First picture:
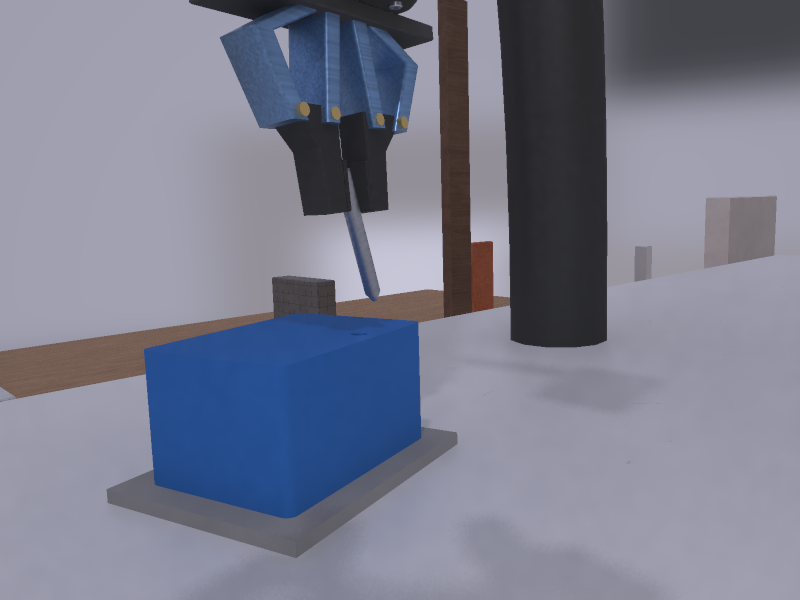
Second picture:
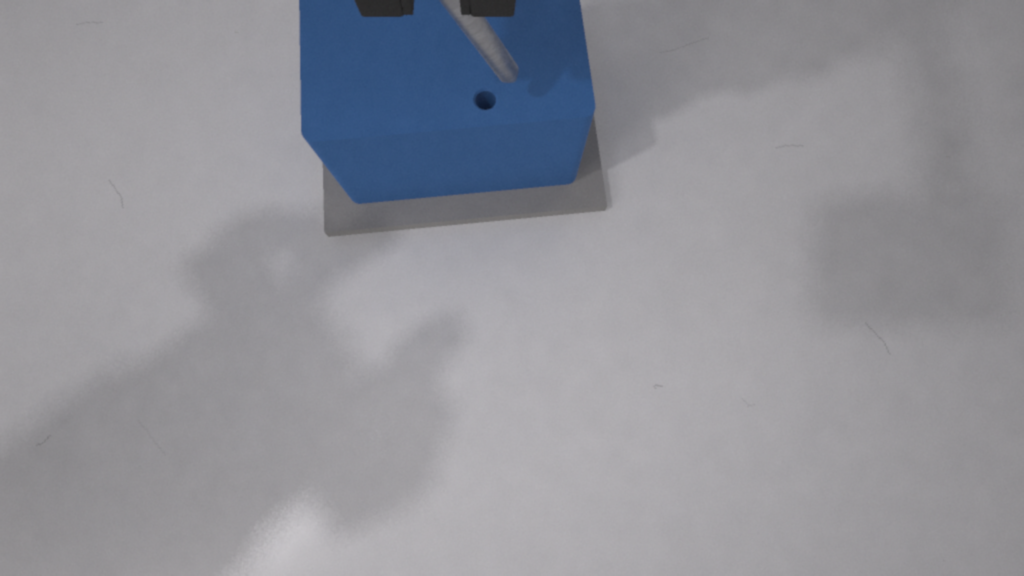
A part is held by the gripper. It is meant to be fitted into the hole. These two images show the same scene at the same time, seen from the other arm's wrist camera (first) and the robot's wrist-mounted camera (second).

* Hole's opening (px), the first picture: x=359, y=333
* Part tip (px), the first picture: x=374, y=299
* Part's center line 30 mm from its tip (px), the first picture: x=356, y=229
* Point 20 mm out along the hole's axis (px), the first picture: x=357, y=281
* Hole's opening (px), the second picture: x=485, y=99
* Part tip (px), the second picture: x=513, y=79
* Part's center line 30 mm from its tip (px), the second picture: x=464, y=11
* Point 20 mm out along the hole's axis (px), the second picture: x=481, y=56
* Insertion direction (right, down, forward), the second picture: [0.00, 0.22, 0.98]
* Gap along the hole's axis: 11.9 mm
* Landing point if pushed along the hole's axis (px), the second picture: x=513, y=102
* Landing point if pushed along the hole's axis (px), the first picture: x=375, y=330
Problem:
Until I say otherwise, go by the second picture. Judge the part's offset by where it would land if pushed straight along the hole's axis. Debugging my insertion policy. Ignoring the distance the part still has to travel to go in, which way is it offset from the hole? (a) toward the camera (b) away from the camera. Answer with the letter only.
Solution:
a
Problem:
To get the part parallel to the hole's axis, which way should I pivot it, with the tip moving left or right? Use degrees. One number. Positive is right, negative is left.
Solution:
-22
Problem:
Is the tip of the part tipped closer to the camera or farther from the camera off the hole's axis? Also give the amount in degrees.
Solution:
Farther, 2°
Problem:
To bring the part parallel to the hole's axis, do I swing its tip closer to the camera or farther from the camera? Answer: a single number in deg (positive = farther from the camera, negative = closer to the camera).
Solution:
-2
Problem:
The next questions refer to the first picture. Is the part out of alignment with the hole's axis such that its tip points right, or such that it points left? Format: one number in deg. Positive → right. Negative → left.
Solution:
11
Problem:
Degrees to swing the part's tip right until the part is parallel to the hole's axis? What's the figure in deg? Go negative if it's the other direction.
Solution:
-11
